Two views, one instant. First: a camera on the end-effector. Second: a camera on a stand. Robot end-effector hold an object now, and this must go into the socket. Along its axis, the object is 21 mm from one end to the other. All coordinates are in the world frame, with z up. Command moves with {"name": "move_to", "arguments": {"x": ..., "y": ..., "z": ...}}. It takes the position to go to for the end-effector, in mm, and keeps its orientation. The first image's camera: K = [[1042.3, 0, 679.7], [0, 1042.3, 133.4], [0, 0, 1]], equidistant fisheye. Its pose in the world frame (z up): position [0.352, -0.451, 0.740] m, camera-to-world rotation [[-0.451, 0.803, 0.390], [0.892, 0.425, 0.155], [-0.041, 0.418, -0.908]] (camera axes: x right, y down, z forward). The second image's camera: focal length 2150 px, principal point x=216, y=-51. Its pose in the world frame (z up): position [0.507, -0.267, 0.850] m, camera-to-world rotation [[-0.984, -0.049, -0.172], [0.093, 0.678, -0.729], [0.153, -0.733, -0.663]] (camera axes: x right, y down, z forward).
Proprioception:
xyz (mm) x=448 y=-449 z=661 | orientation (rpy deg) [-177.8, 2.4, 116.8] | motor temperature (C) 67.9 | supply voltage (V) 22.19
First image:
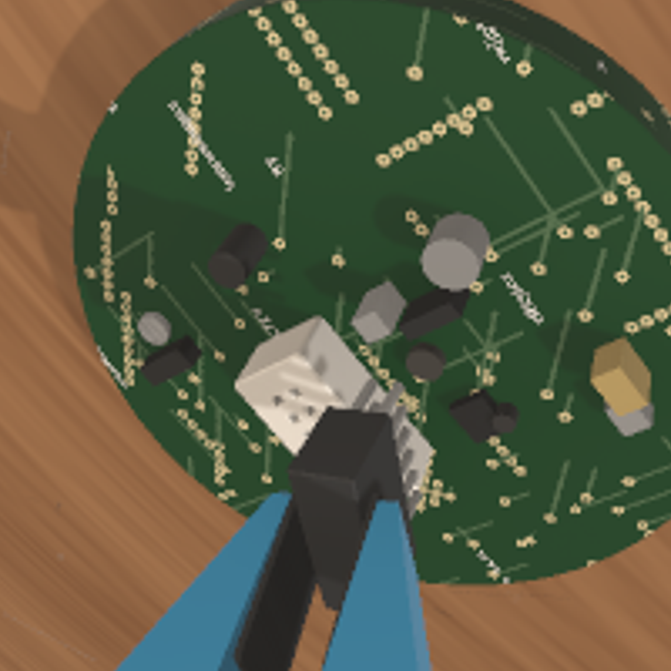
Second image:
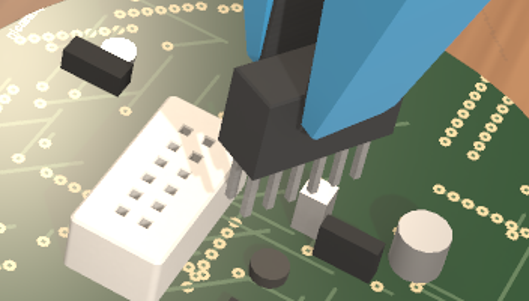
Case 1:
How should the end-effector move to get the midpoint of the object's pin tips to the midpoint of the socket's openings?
{"name": "move_to", "arguments": {"x": 463, "y": -458, "z": 653}}

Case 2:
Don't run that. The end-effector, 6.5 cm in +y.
{"name": "move_to", "arguments": {"x": 448, "y": -384, "z": 661}}
